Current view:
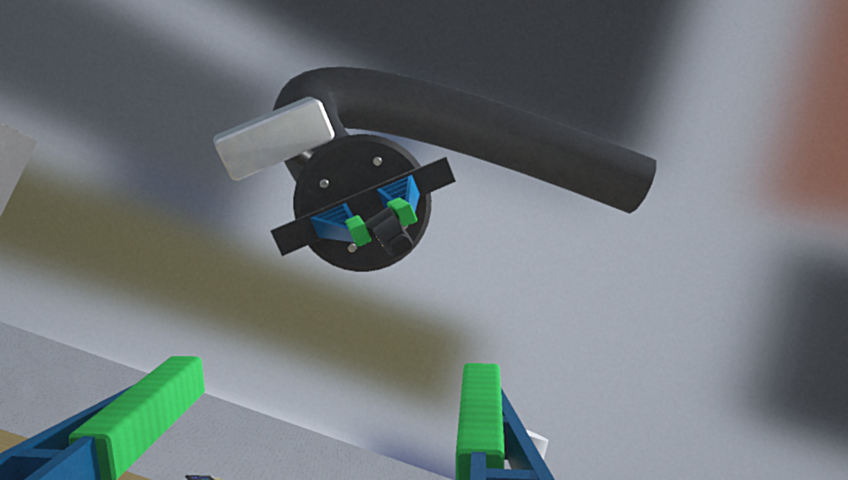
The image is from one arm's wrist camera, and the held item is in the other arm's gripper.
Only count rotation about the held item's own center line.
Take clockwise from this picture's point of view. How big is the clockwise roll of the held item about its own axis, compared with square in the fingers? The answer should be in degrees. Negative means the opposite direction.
-11
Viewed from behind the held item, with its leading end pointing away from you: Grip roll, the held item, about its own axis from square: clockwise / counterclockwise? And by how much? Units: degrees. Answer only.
Clockwise, 11°
